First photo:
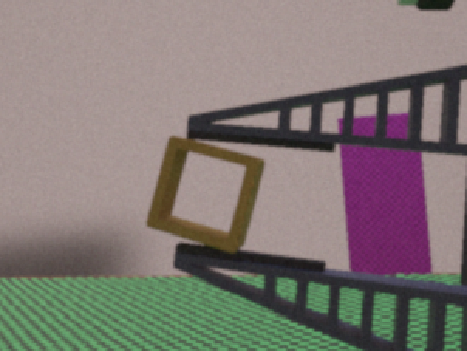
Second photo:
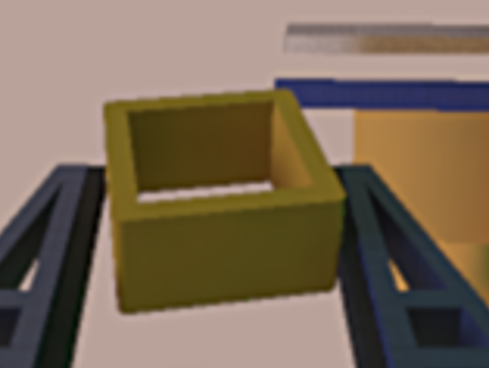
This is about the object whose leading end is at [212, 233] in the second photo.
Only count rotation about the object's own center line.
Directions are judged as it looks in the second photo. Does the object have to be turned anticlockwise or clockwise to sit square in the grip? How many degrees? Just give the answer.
9° clockwise
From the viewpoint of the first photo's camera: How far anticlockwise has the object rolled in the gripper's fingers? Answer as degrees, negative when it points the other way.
-9
